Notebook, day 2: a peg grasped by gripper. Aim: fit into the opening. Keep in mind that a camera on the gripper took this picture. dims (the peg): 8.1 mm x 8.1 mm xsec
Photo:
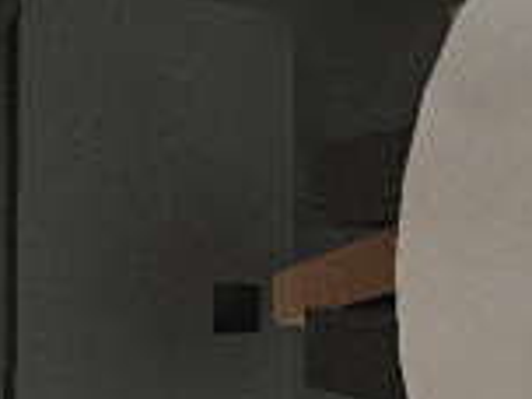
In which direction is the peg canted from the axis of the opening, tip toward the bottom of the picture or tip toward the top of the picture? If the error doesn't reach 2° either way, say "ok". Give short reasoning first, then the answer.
Tip at [295, 300]
30 mm back along its center line: [380, 272]
If it were straight, that would be at [379, 296]
The difference has a component of 23.5 px toward the top of the picture
At about 7.25 px/mm, that's 23.5 / 7.25 = 3.2 mm
Its back end leans asin(3.2 / 30) = 6° that way, so its tip points toward the bottom of the picture
=> Down
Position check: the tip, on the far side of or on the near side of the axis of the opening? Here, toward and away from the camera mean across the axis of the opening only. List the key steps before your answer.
Tip at [295, 300], opening at [237, 308]
Gap along the axis ≈ 9.8 mm
Pushed straight in, it lands at [274, 300]
Its miss has a component of 37.2 px to the far side
Scale that way ≈ 5.47 px/mm
Offset = 37.2 / 5.47 = 6.8 mm
=> Far side
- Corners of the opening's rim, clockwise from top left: [213, 283], [260, 284], [260, 333], [213, 333]
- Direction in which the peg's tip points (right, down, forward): [-0.47, 0.15, 0.87]
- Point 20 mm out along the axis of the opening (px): [280, 307]
